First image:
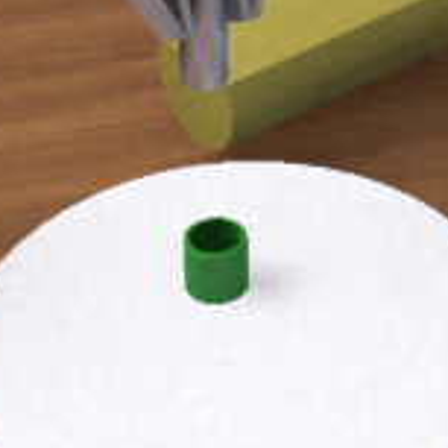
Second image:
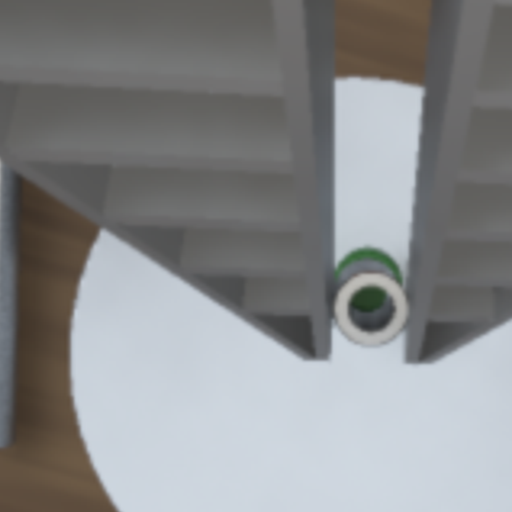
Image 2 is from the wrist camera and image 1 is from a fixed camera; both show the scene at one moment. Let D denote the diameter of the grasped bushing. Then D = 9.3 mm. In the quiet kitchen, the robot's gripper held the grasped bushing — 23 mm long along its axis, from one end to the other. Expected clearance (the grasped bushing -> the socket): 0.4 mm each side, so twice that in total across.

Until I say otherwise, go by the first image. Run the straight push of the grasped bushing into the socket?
No. Shift the grasped bushing 1.0 mm right and 2.6 mm toward the camera. Then guide it straight in.
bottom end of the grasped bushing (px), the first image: [203, 76]
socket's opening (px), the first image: [215, 236]
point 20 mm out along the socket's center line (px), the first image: [212, 153]
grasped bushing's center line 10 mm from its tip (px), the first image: [203, 32]
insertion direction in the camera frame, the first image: [-0.03, 0.86, 0.51]
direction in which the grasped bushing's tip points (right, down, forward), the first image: [-0.06, 0.87, 0.48]
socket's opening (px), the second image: [367, 286]
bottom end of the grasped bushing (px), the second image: [366, 292]
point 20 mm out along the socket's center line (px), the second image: [366, 299]
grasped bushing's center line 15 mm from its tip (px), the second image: [369, 302]
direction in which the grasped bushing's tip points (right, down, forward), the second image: [-0.10, -0.06, 0.99]
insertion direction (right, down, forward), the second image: [-0.06, -0.07, 1.00]
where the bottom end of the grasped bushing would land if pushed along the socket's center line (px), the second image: [368, 271]
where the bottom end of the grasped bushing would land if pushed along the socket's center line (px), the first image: [209, 228]
